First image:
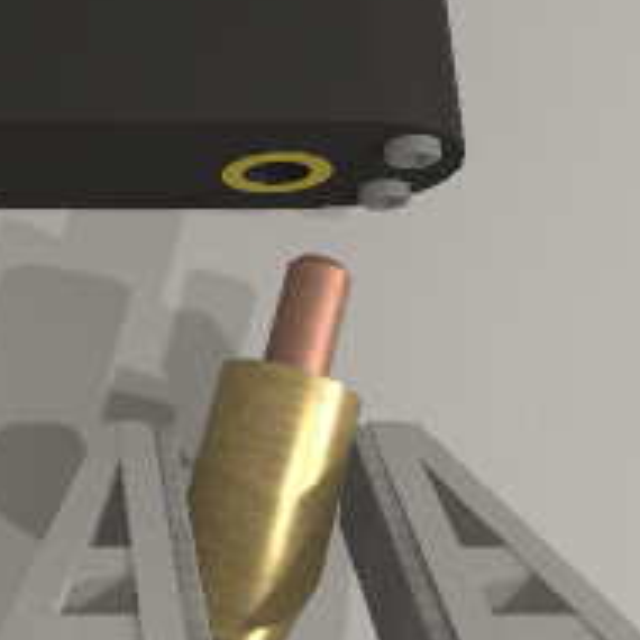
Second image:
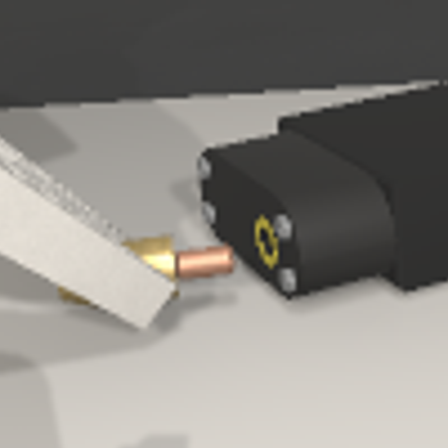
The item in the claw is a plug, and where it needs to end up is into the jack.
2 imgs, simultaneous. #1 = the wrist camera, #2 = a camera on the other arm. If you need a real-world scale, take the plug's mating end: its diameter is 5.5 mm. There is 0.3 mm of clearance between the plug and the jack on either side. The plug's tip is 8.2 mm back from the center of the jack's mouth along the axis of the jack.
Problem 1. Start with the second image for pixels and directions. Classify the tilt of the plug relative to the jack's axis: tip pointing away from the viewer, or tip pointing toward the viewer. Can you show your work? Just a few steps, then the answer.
If it were straight, the plug would be seen about 72° from end-on
It's seen about 88° from end-on
Its back end leans 88 - 72 = 16° away from the viewer, so its tip points toward the viewer
Final answer: toward

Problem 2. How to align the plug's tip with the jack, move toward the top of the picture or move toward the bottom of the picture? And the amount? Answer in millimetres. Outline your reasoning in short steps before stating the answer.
Tip at (233, 258), jack at (266, 241)
Gap along the axis ≈ 8.2 mm
Pushed straight in, it lands at (273, 248)
Its miss has a component of 8.6 px toward the bottom of the picture
Scale that way ≈ 5.3 px/mm
Offset = 8.6 / 5.3 = 1.6 mm
Final answer: 1.6 mm up

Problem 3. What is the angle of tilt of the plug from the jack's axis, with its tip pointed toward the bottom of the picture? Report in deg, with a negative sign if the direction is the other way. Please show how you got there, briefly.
Tip at (233, 258)
10 mm back along its center line: (180, 265)
If it were straight, that would be at (183, 271)
The difference has a component of 6.4 px toward the top of the picture
At about 5.44 px/mm, that's 6.4 / 5.44 = 1.2 mm
Its back end leans asin(1.2 / 10) = 7° that way, so its tip points toward the bottom of the picture
Final answer: 7

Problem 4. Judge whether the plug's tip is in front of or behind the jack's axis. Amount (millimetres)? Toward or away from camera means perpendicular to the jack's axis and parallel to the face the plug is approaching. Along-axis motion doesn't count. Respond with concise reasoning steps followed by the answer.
The second image: tip at (233, 258), jack at (266, 241)
The first image: tip at (322, 263), jack at (276, 172)
Let g be the gap along the axis, d the offset away from the second image's camera, and s the offset downward in the second image
s ≈ 1.6 mm
In the second image it looks 6.7 mm out along the axis: 0.94 g + 0.34 d = 6.7
In the first image it looks 3.3 mm across the axis (right is positive): -0.97 d + 0.24 s = 3.3
Solving: g = 8.2 mm, d = -3.0 mm
Final answer: 3.0 mm in front

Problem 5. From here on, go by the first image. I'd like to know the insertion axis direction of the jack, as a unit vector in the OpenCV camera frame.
[0.00, -0.92, 0.39]

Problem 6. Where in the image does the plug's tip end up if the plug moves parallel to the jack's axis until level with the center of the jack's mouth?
(314, 174)
